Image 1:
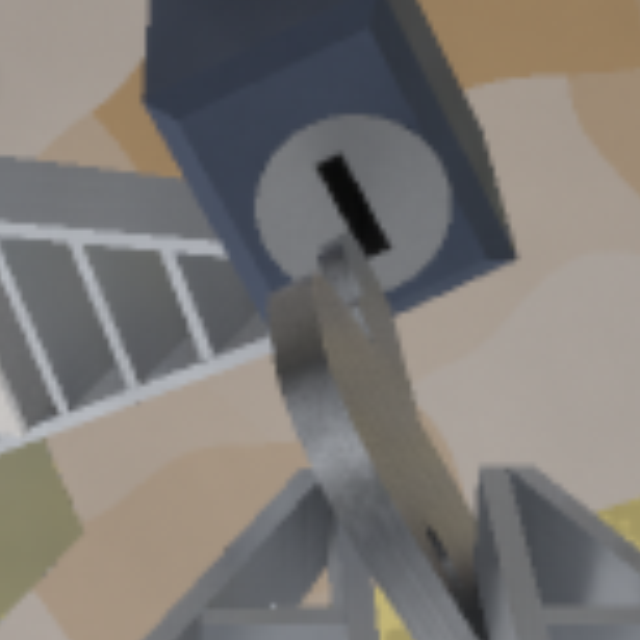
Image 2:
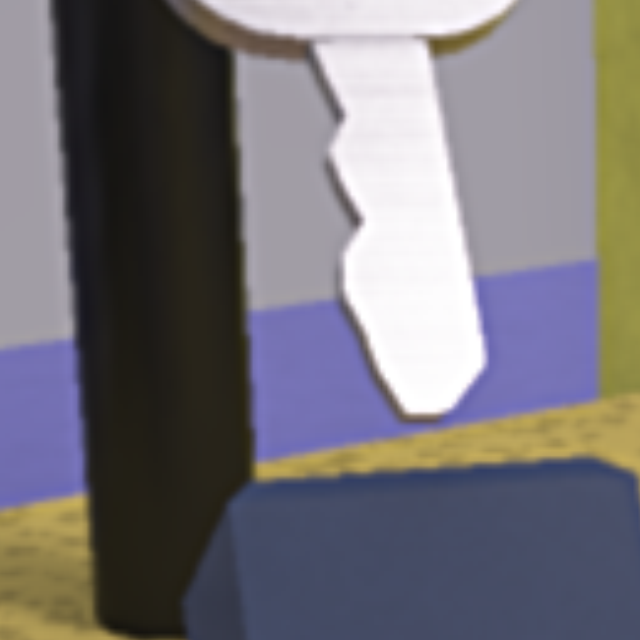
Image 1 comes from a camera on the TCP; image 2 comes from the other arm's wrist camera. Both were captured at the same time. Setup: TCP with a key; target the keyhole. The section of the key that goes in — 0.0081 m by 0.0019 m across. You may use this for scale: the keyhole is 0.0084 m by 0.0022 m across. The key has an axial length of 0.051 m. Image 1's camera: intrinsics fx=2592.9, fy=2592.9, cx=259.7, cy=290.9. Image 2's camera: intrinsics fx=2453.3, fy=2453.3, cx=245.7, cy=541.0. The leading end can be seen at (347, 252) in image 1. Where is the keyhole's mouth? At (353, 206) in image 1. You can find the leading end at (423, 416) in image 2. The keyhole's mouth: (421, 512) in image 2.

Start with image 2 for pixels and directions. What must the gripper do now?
Tilt the key's rear end 2° toward the viewer, pivoting on its leading end. Twist it 3° clockwise, as seen from its rear end. Move the key 1.0 mm to the left and 0.9 mm away from the viewer. Then slide it straight in.
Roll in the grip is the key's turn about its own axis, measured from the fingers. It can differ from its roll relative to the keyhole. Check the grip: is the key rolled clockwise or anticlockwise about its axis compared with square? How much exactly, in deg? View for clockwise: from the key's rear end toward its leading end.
30° anticlockwise
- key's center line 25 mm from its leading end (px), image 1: (381, 403)
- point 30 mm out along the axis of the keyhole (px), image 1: (377, 387)
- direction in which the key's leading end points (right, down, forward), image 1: [-0.05, -0.39, 0.92]
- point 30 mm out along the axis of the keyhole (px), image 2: (349, 64)
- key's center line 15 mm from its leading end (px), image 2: (385, 194)
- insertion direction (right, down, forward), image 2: [0.13, 0.95, -0.29]
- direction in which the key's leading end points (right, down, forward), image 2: [0.13, 0.94, -0.33]
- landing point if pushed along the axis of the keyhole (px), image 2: (437, 505)
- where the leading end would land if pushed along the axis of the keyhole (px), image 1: (343, 222)
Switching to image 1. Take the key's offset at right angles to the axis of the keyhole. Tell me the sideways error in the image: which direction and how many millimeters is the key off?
Left, 0.8 mm
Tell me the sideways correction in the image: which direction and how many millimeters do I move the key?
Right, 0.8 mm
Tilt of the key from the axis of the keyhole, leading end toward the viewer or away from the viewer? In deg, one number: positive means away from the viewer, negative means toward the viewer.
1
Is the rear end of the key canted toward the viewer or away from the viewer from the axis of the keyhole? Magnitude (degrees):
1° toward
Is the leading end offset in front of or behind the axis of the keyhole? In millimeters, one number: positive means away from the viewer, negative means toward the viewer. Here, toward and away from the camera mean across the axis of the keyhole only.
1.1
